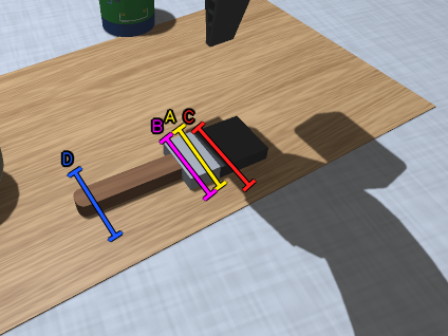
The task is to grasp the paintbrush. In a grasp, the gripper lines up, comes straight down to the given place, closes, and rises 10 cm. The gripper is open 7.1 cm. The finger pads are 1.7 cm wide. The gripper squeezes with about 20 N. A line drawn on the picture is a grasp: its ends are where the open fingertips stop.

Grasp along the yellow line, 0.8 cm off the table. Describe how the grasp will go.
It's held firmly, and lifts cleanly.
